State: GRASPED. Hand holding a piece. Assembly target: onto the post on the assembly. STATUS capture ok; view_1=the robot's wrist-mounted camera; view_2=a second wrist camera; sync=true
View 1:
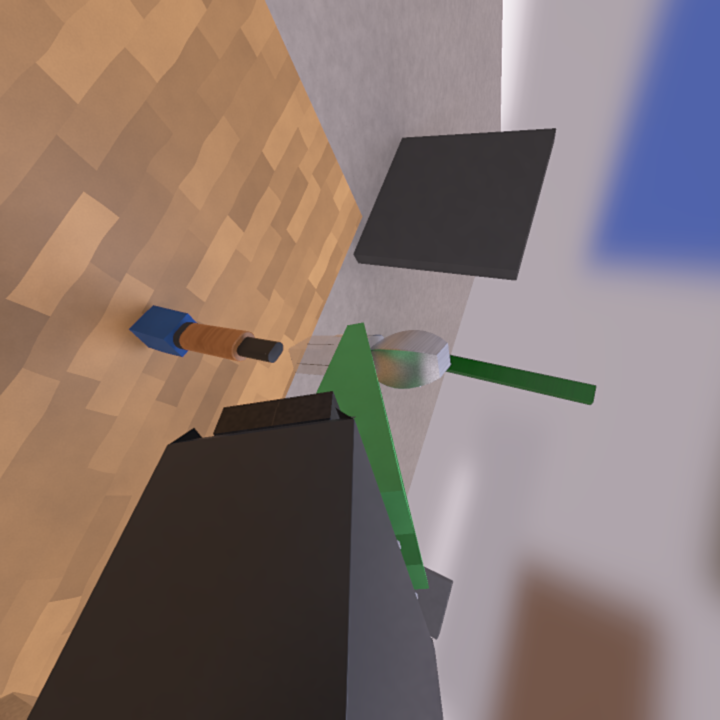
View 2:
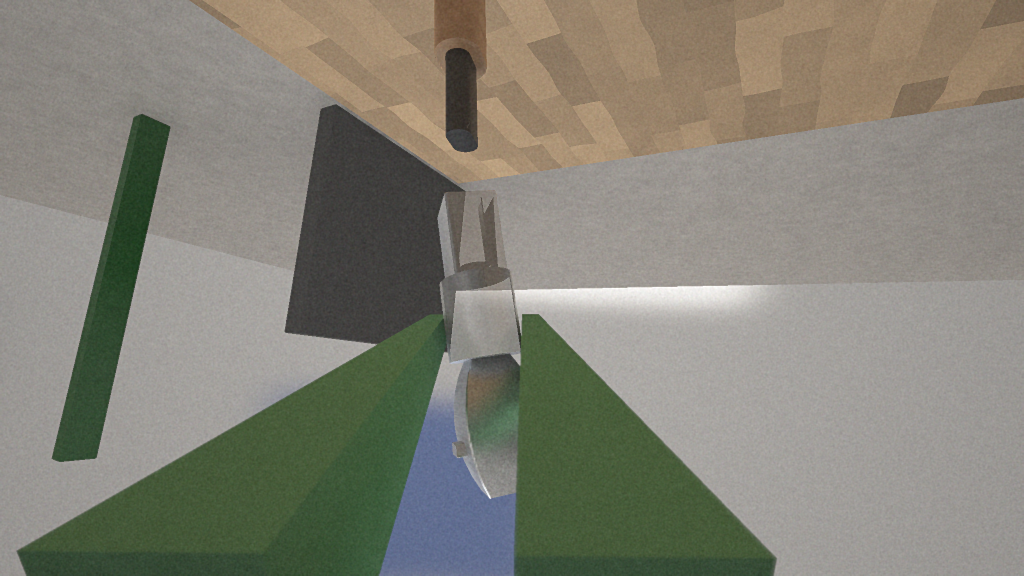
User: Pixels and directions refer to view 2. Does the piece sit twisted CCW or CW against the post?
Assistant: It sits twisted 27° CW.

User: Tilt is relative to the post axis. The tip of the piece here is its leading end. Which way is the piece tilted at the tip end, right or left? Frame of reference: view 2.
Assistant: Left

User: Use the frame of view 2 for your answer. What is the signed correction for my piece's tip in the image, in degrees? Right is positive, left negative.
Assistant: 7°

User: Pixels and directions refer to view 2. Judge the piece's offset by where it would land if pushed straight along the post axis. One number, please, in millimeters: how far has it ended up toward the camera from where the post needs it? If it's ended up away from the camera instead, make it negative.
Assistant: -2.1 mm

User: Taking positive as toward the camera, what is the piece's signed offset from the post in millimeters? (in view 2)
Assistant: -2.1 mm

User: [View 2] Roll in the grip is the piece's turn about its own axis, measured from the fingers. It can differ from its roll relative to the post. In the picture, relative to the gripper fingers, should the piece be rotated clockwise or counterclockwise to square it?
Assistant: It should be rotated counterclockwise.

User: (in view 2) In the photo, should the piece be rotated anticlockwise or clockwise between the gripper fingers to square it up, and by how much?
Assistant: It should be rotated 16° anticlockwise between the fingers.
